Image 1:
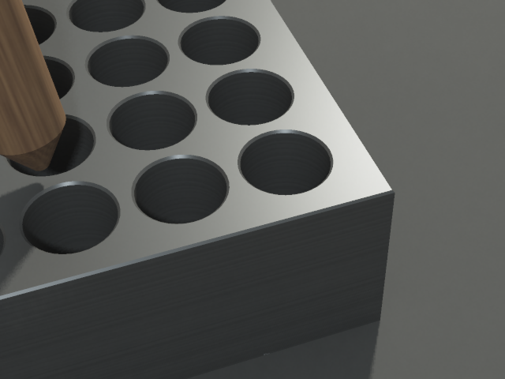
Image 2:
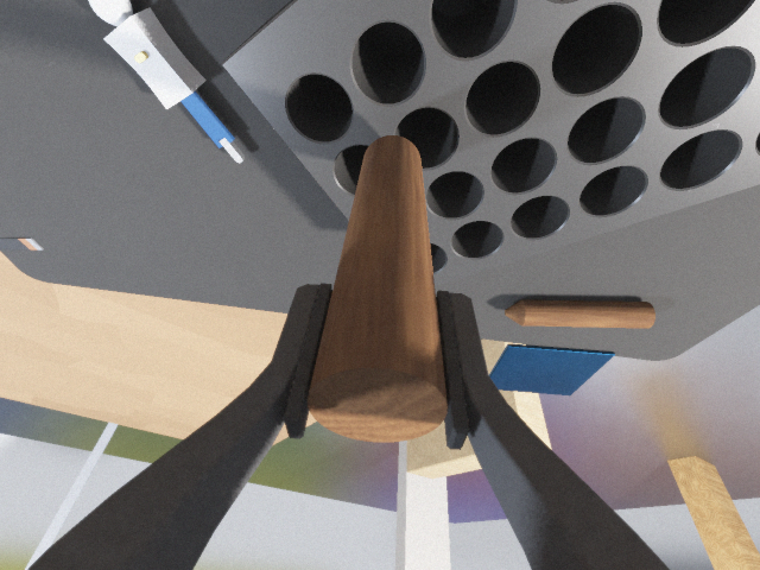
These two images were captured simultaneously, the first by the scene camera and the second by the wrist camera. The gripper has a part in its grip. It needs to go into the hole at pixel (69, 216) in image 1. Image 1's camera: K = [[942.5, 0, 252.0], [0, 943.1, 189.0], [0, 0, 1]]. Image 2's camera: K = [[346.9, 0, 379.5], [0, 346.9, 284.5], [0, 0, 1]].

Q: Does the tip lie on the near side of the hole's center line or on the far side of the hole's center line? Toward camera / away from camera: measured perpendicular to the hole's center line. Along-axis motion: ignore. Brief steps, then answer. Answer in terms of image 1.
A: Image 1: tip at (41, 165), hole at (69, 216)
Image 2: tip at (392, 152), hole at (362, 173)
Let g be the gap along the axis, d the offset away from image 1's camera, and s the offset to the right in image 1
s ≈ -3.6 mm
In image 1 it looks 13.4 mm out along the axis: 0.71 g + 0.71 d + 0.01 s = 13.4
In image 2 it looks -8.9 mm out along the axis: 0.53 g - 0.56 d + 0.64 s = -8.9
Solving: g = 3.7 mm, d = 15.3 mm
Answer: far side
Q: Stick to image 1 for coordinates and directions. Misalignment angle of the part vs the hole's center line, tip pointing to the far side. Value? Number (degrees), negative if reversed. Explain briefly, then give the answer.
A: If it were straight, the part would be seen about 48° from end-on
It's seen about 54° from end-on
Its back end leans 54 - 48 = 6° to the far side, so its tip points to the near side
Answer: -6
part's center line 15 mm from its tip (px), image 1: (20, 116)
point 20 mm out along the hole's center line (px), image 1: (54, 152)
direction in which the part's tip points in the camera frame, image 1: [0.17, 0.73, 0.66]
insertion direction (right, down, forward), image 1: [0.03, 0.71, 0.71]
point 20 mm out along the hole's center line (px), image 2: (356, 204)
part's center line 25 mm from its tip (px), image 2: (390, 183)
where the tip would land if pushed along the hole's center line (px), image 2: (393, 147)
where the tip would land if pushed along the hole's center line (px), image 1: (44, 176)
